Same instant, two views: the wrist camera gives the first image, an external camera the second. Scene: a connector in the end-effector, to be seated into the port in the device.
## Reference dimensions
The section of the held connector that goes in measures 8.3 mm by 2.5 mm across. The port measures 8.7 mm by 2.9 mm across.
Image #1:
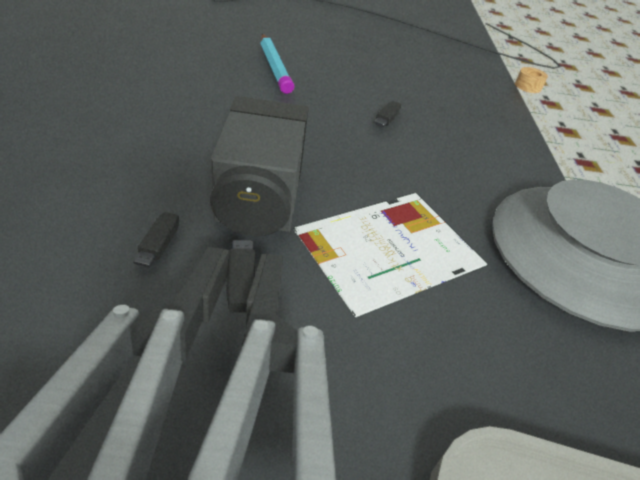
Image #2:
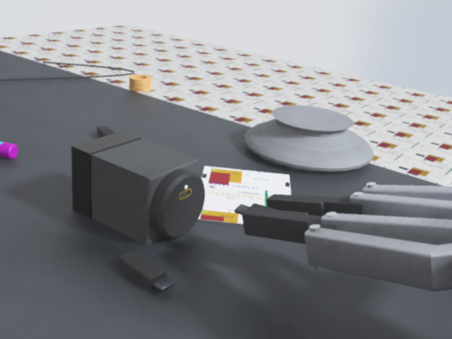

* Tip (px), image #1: (242, 242)
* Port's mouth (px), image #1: (248, 196)
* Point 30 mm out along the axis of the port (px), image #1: (236, 240)
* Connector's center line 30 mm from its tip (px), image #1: (240, 299)
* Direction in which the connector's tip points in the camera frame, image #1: [-0.09, -0.71, 0.70]
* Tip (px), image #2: (237, 208)
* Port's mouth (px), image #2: (185, 194)
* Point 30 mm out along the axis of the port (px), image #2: (229, 212)
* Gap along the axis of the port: 32.8 mm
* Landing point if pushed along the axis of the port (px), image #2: (189, 188)
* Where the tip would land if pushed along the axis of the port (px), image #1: (255, 193)
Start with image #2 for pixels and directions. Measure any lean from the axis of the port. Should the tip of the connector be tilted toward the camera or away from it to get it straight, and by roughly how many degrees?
Away from the camera, 8.2°
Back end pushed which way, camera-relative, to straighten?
Toward the camera.
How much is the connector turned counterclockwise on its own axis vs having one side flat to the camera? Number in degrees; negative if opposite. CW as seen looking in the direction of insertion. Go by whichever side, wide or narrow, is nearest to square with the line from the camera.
30.6
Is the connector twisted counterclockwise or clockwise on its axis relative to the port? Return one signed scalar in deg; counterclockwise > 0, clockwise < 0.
1.9
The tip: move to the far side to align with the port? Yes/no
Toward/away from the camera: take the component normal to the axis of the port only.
No
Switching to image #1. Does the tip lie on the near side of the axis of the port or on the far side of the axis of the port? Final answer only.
Near side
